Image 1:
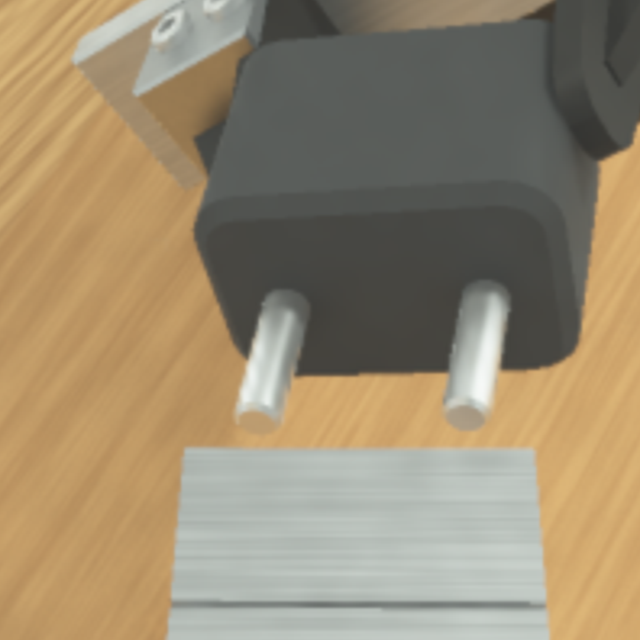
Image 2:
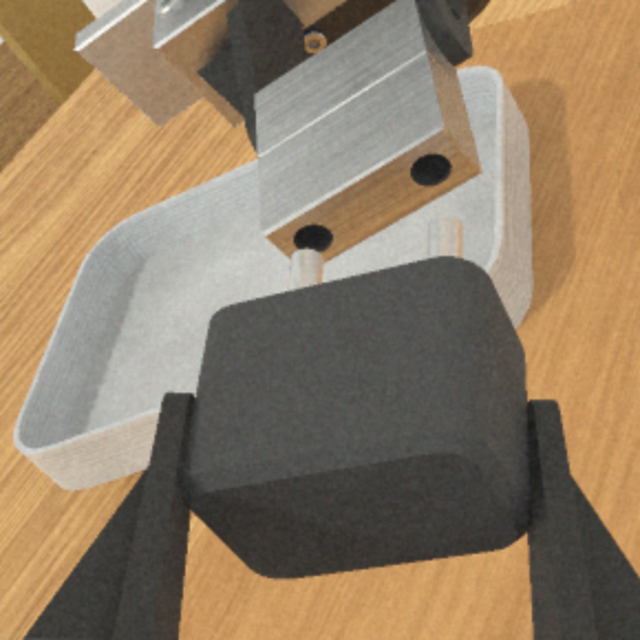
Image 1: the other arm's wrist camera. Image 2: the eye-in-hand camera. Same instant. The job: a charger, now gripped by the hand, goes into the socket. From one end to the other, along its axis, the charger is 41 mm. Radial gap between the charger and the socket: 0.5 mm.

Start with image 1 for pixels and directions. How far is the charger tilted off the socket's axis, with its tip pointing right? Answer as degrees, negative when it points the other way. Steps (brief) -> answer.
Tip at (359, 420)
30 mm back along its center line: (409, 192)
If it were straight, that would be at (360, 198)
The difference has a component of 48.5 px right
At about 10.2 px/mm, that's 48.5 / 10.2 = 4.8 mm
Its back end leans asin(4.8 / 30) = 9° that way, so its tip points left
Final answer: -9
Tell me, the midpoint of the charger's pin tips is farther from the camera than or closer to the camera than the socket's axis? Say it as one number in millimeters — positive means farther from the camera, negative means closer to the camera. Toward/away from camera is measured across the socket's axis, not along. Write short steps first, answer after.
Image 1: tip at (359, 420), socket at (358, 484)
Image 2: tip at (375, 241), socket at (370, 205)
Let g be the gap along the axis, d the offset away from image 1's camera, and s the offset to the right in image 1
s ≈ 0.0 mm
In image 1 it looks 5.6 mm out along the axis: 0.75 g - 0.66 d = 5.6
In image 2 it looks 4.6 mm out along the axis: 0.66 g + 0.66 d + 0.35 s = 4.6
Solving: g = 7.2 mm, d = -0.3 mm
Final answer: -0.3
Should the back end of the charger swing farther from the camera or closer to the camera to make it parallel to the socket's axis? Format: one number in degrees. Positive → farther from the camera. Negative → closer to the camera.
2
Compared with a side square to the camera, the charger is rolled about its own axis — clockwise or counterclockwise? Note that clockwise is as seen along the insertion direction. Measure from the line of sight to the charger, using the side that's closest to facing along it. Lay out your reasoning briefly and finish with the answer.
Across its tip, its midline runs from (234, 423) to (489, 417)
Square to the camera, that would run from (230, 392) to (488, 448)
So it's rolled about 20° clockwise
Final answer: Clockwise
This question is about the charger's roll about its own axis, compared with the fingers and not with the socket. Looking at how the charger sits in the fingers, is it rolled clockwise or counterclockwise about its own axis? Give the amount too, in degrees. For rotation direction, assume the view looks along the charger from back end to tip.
Counterclockwise, 23 degrees
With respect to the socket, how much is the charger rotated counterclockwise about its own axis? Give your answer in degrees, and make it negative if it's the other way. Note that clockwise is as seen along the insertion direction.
-12
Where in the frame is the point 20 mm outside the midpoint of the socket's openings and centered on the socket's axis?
(359, 321)
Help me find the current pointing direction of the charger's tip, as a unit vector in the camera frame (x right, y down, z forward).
[-0.17, 0.82, -0.55]
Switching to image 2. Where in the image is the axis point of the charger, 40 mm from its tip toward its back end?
(355, 515)
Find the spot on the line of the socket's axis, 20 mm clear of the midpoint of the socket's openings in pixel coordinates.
(386, 314)
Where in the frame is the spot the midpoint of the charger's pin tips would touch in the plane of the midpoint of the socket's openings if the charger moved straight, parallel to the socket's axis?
(369, 204)
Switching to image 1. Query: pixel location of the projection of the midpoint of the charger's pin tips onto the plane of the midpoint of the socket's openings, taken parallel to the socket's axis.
(358, 482)
